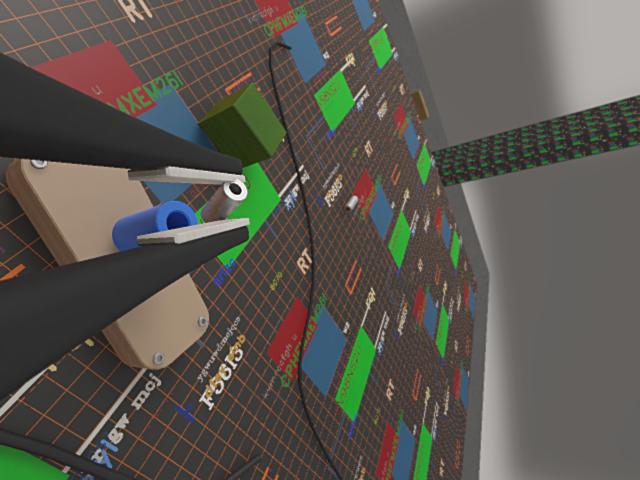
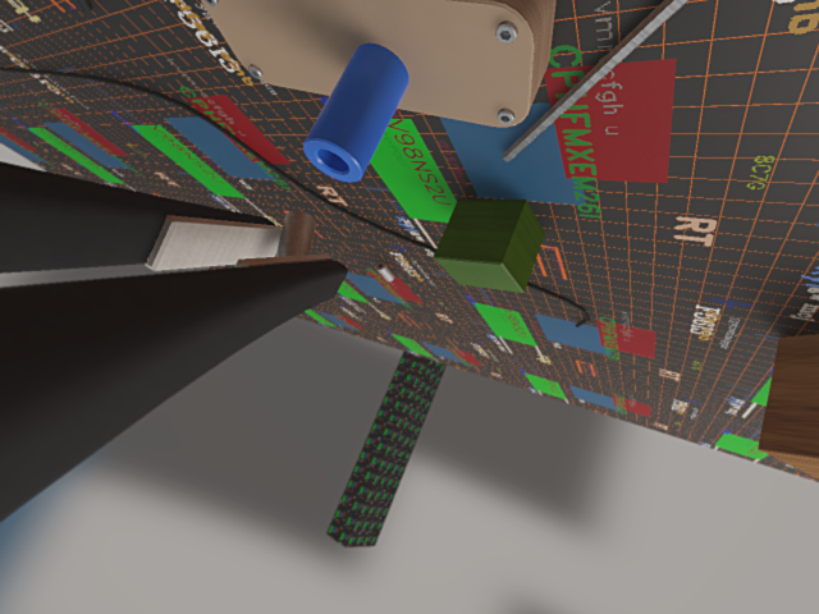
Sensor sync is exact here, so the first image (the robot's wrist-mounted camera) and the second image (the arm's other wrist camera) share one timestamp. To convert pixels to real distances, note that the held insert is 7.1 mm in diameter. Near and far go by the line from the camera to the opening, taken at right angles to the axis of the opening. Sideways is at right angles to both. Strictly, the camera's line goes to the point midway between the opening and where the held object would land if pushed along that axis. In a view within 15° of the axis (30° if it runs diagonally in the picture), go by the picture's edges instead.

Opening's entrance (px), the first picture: (178,223)
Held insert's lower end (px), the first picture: (212,215)
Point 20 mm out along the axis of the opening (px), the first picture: (218,213)
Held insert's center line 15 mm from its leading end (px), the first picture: (232,192)
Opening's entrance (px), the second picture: (332,162)
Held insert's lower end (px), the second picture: (300,220)
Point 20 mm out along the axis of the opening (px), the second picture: (294,233)
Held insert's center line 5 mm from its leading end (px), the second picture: (296,238)
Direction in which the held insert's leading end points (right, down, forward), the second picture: [0.08, -0.90, 0.43]
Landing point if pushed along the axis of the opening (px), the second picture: (331,163)
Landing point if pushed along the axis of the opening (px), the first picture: (180,224)
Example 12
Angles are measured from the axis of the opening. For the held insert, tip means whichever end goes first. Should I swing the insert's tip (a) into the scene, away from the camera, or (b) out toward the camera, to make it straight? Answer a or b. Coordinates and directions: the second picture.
b
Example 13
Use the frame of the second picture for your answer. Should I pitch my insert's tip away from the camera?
No.
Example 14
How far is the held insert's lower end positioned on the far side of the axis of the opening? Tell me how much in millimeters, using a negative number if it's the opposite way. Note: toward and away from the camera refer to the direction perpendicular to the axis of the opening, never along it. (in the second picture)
0.6
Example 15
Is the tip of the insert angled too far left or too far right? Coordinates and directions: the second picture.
Too far left
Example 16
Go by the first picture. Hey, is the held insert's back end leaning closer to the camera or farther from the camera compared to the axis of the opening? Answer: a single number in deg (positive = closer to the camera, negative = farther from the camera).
10
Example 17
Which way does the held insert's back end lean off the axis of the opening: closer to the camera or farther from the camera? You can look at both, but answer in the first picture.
Closer
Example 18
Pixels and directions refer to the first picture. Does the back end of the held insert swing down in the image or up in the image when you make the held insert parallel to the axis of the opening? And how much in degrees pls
Down, 18 degrees
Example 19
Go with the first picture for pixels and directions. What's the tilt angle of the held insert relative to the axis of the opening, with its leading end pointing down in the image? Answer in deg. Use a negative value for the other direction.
18
